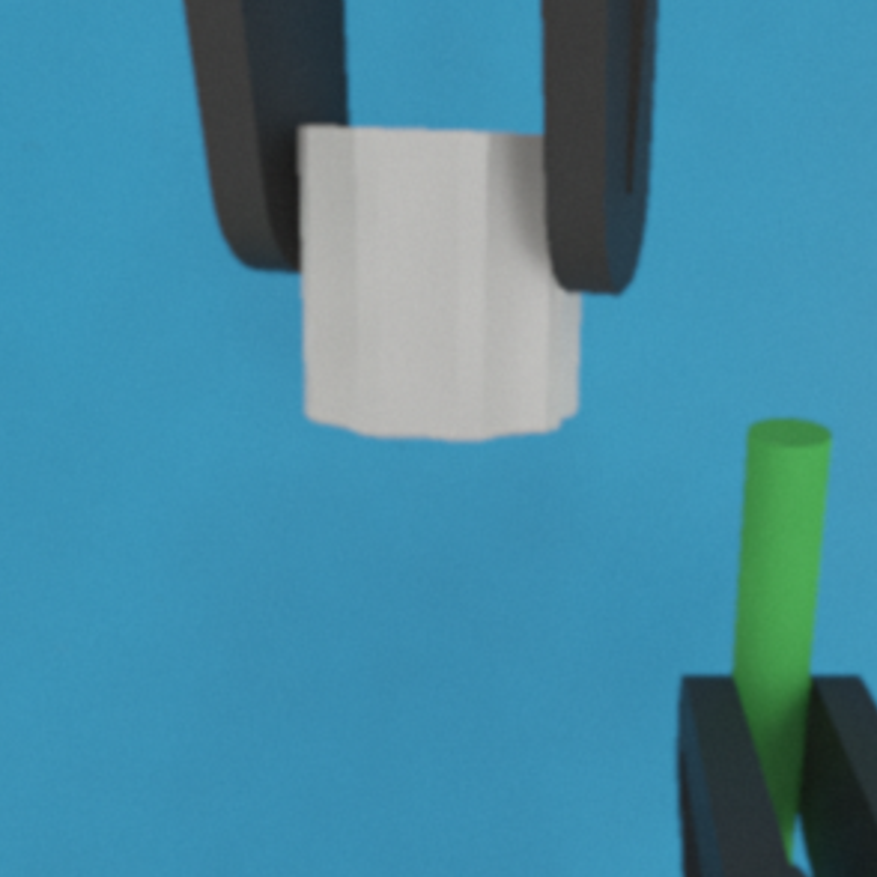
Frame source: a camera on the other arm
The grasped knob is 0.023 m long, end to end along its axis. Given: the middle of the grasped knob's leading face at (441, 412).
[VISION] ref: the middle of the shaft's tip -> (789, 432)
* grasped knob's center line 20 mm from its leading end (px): (442, 174)
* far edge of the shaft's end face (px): (785, 417)
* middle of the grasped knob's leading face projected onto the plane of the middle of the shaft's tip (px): (442, 433)
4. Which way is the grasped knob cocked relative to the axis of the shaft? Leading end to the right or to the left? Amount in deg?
left, 1°
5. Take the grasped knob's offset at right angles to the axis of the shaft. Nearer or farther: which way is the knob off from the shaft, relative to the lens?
Nearer
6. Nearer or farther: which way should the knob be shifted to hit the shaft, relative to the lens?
Farther
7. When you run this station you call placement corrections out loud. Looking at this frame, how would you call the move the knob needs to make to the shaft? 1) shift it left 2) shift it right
2
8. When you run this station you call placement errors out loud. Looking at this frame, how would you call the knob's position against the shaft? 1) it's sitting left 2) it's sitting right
1
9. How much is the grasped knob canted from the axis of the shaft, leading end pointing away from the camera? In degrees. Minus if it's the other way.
-9
